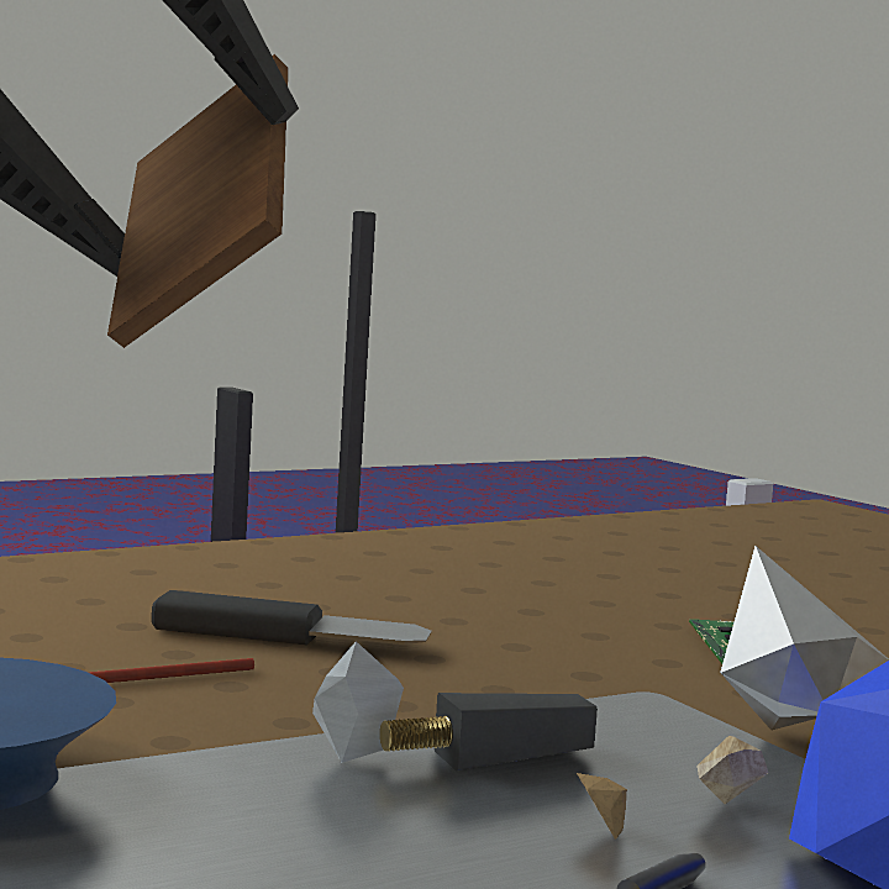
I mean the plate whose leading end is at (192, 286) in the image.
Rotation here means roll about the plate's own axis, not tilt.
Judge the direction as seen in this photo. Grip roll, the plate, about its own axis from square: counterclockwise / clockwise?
clockwise

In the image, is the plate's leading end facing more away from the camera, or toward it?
toward

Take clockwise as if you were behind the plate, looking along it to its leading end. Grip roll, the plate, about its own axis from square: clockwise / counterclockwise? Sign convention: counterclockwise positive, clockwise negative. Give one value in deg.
4.7
